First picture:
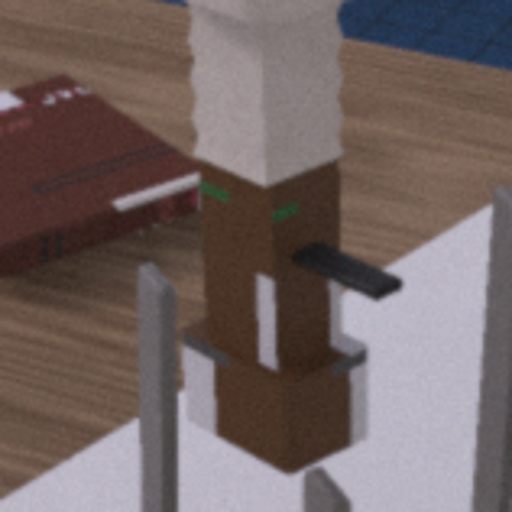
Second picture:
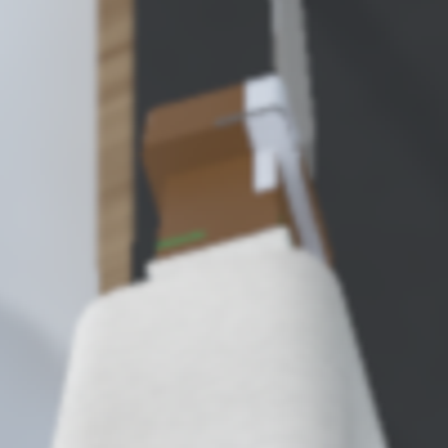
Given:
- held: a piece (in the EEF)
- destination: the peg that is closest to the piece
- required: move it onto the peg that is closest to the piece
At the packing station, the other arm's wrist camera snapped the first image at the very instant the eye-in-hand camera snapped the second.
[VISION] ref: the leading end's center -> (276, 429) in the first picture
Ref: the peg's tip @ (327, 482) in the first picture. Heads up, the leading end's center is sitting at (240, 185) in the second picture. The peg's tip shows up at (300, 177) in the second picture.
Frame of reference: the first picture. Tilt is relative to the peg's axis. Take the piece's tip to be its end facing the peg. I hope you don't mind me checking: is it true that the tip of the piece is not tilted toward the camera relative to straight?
No
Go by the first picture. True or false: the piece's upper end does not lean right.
true
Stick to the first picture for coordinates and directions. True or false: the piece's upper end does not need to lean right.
false
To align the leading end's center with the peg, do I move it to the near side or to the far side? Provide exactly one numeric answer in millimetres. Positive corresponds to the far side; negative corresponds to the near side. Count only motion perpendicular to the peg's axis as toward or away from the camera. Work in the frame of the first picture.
0
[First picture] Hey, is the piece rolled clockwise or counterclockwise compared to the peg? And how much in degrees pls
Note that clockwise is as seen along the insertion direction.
counterclockwise, 17 degrees
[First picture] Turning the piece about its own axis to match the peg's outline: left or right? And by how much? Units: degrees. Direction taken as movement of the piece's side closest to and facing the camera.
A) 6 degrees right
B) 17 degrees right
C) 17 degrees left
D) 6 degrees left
C
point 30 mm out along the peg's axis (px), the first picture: (338, 150)
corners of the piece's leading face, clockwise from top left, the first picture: (183, 420), (265, 383), (372, 439), (288, 479)
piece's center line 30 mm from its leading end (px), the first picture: (266, 79)
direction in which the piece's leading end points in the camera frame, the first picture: [0.08, 0.86, 0.51]
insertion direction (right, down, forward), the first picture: [0.05, 0.83, 0.56]
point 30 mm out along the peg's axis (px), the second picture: (316, 373)
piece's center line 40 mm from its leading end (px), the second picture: (235, 431)
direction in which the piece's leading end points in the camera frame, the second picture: [0.01, -0.40, 0.92]
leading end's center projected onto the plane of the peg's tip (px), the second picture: (239, 156)
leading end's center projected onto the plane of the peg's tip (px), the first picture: (275, 484)
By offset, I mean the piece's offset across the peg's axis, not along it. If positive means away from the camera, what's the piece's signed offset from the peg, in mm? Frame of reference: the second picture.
-2 mm
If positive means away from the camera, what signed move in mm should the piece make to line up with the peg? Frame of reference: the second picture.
+2 mm
